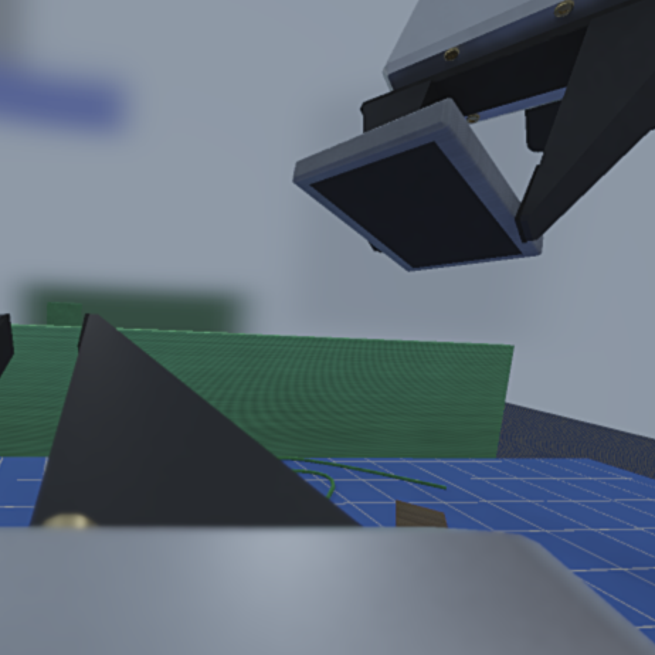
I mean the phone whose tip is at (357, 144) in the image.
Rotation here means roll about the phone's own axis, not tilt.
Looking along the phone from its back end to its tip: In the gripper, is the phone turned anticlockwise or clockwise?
clockwise

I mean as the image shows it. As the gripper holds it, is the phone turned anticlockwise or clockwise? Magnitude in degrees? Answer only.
anticlockwise, 7 degrees

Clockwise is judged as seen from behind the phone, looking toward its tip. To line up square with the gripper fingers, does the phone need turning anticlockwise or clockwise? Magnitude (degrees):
anticlockwise, 7 degrees

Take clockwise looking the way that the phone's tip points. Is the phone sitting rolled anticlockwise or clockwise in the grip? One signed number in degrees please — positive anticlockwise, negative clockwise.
-7
